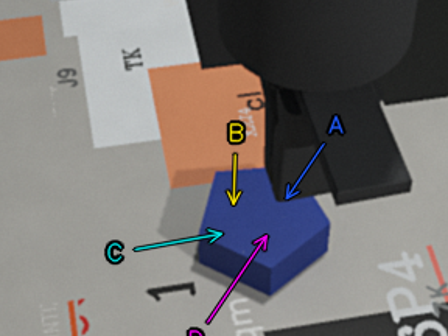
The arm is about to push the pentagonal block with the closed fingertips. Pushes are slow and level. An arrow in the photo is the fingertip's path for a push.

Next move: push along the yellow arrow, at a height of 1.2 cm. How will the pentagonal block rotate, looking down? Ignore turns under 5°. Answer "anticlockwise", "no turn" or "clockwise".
anticlockwise
